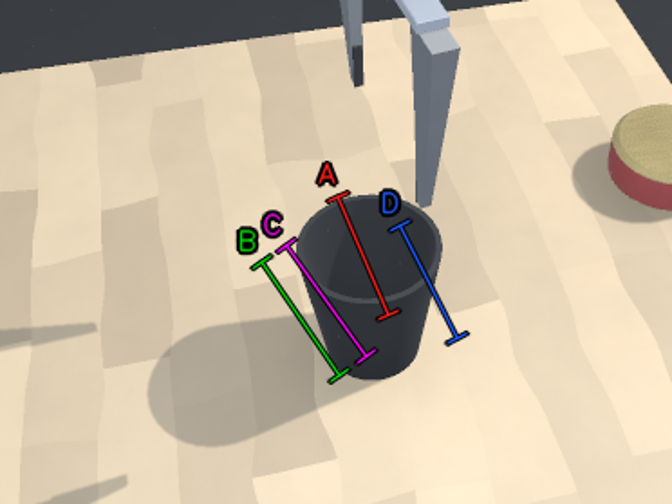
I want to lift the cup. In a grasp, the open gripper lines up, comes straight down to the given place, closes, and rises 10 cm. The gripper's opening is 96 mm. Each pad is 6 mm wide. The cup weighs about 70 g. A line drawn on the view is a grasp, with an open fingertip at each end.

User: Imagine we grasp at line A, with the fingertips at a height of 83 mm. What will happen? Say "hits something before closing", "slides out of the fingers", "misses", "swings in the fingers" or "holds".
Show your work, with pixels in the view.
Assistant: Open fingertips: [337, 197] and [388, 314]
Way in: clear.
The fingers overlap it by 7 mm from their tips.
Width at the pads: 82 mm
Once gripped, the pads press on it head-on.
Weight: about 70 g
Center of mass: [371, 299], 7 mm horizontally from the middle of where it's gripped
The pads can hold that.
Answer: holds
